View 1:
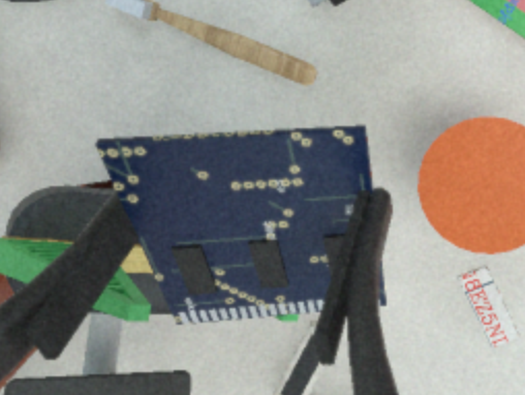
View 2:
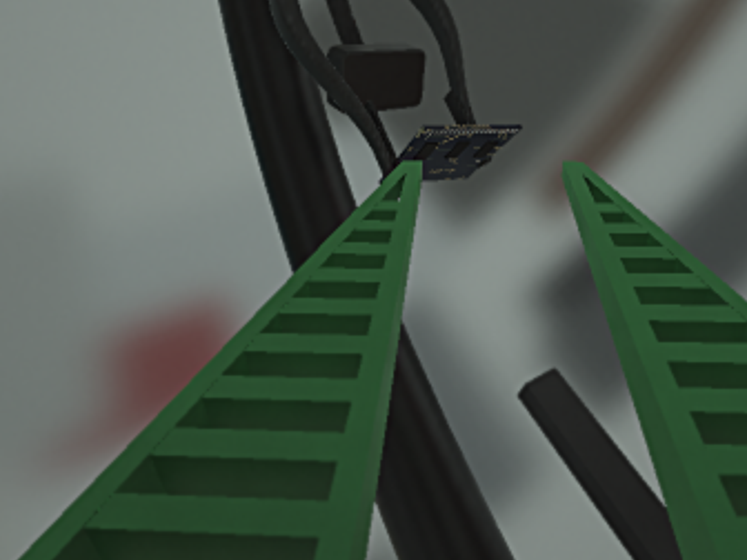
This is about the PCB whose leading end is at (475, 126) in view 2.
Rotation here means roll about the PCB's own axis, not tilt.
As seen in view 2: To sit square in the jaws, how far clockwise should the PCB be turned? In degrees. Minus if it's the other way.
-10

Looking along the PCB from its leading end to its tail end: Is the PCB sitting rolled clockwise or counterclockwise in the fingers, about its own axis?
Clockwise

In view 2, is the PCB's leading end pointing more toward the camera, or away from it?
Toward

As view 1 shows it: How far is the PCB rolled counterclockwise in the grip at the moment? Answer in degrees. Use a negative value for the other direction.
10
